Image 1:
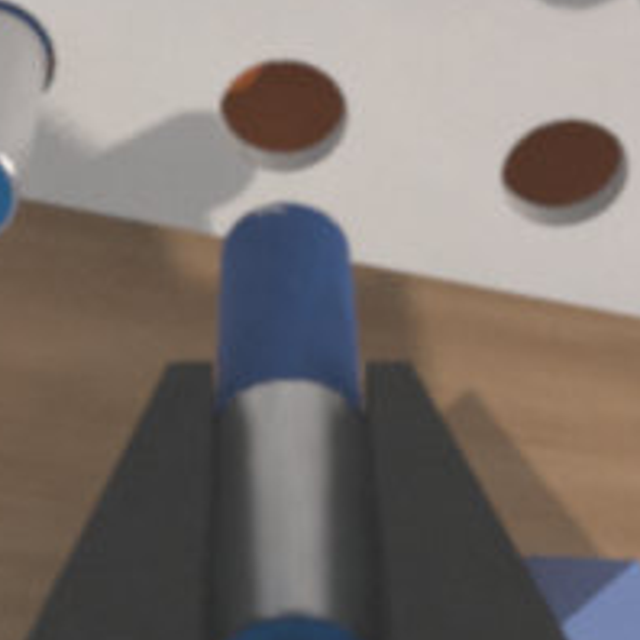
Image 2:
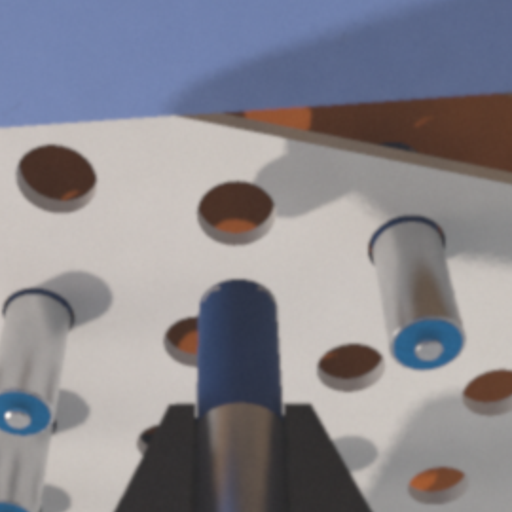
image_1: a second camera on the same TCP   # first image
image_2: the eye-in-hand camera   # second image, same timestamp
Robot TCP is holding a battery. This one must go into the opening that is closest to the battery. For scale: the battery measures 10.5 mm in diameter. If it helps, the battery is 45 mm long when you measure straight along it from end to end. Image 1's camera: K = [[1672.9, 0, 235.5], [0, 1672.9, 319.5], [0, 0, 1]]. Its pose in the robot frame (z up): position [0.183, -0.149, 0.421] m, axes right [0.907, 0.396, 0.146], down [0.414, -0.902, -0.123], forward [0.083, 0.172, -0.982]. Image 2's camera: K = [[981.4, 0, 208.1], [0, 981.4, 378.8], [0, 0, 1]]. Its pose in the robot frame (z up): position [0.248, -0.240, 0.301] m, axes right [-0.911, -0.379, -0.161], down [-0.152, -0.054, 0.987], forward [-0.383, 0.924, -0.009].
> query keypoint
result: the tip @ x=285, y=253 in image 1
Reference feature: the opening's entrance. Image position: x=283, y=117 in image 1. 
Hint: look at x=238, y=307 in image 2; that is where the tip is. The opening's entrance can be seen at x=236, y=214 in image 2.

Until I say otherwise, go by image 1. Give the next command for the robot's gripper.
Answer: It's lined up and straight, so slide it straight in.
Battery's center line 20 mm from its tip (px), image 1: x=288, y=414
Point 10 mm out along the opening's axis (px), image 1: x=284, y=175
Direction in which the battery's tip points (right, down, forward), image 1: [0.01, -0.60, 0.80]
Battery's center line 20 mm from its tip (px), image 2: x=239, y=417
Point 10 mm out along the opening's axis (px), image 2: x=237, y=255
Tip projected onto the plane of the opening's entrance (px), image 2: x=236, y=212
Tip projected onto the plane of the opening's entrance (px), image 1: x=282, y=119
